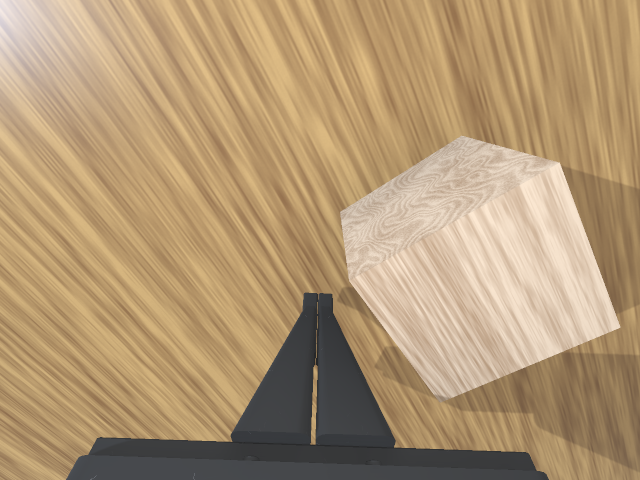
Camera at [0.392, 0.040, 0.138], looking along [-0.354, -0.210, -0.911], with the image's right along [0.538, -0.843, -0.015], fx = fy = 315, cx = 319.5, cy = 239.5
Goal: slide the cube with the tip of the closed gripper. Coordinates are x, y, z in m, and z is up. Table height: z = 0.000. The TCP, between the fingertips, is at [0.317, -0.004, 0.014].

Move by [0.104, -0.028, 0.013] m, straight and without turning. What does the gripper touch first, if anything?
The cube

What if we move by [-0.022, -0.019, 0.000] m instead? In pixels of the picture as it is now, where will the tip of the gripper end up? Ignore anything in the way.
[326, 347]

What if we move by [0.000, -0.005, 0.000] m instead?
[327, 305]

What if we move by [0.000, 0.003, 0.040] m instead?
[309, 363]
